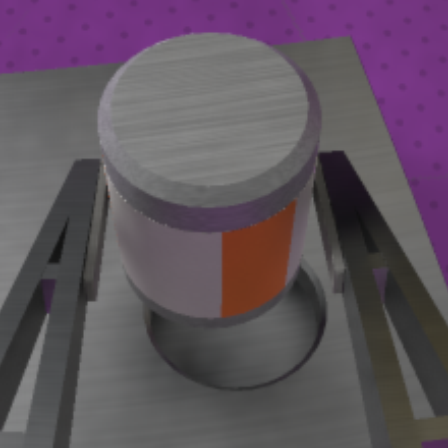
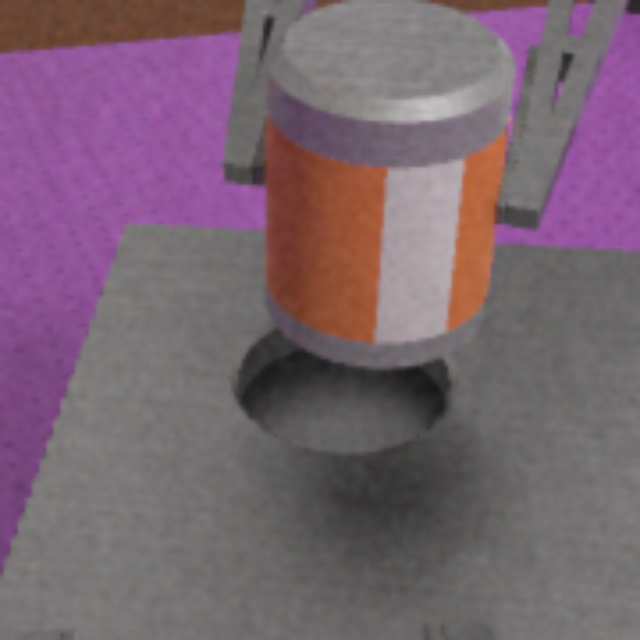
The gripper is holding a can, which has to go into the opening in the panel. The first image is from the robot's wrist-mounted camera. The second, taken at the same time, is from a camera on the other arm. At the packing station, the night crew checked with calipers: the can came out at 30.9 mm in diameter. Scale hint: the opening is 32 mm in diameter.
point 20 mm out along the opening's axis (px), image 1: x=241, y=254
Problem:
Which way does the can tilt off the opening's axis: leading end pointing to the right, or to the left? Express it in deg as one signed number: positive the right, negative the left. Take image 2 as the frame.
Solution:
-2
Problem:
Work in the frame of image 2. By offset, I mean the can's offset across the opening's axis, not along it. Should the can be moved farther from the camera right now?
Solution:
Yes
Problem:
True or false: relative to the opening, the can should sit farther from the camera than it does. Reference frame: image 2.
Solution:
True
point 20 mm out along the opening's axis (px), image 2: x=344, y=267
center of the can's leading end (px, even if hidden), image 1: x=211, y=253
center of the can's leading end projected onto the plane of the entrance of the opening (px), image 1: x=209, y=295
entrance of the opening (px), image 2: x=343, y=373
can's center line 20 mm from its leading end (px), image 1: x=210, y=190
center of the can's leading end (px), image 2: x=373, y=307
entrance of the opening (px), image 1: x=235, y=307
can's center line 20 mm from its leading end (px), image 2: x=381, y=189
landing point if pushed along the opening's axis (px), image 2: x=371, y=390
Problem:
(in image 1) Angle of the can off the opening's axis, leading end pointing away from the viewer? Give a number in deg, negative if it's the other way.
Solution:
1
